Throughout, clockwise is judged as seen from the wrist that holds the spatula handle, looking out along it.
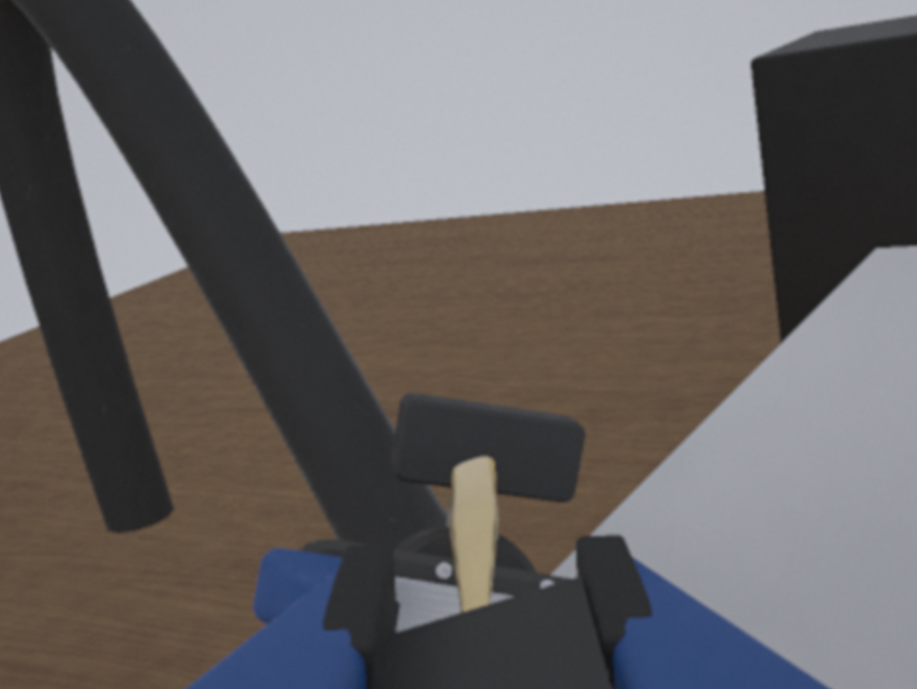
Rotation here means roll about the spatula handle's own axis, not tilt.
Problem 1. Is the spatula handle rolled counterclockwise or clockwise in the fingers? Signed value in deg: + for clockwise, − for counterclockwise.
-16
